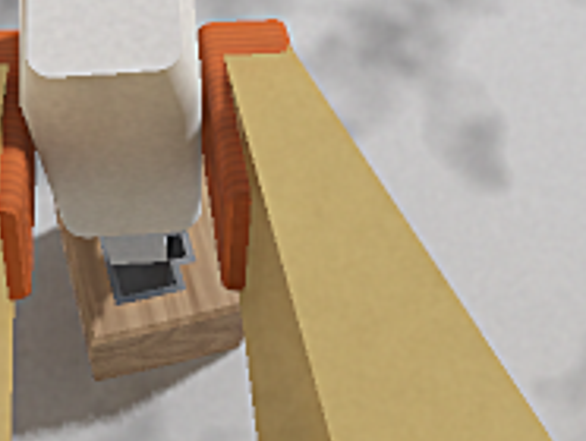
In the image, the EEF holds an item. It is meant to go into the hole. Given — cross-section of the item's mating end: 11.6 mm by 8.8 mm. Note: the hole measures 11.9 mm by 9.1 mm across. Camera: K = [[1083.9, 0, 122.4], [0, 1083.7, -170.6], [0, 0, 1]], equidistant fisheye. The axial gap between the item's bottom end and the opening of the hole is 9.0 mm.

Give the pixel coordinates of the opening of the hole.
(137, 247)

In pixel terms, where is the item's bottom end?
(136, 217)

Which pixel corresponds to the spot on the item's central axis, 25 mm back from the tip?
(123, 137)

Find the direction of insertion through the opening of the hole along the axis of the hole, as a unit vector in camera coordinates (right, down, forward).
[0.00, 0.66, 0.75]

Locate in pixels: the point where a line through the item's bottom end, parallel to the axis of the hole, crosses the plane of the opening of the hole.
(136, 242)

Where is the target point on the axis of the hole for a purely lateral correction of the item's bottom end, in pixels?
(138, 223)

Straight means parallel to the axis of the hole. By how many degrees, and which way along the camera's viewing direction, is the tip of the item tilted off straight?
2° away from the camera

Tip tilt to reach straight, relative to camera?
2° toward the camera.

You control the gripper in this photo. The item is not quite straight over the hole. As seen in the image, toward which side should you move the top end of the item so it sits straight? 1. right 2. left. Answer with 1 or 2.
1

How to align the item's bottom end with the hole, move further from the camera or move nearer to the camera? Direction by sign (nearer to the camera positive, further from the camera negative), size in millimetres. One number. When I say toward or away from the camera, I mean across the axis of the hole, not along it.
+0.7

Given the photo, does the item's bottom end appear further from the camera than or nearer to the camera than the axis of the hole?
Further

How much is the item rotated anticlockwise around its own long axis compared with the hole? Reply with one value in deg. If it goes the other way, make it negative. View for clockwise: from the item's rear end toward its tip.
-11

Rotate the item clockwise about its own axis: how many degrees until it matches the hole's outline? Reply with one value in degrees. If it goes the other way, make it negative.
-11
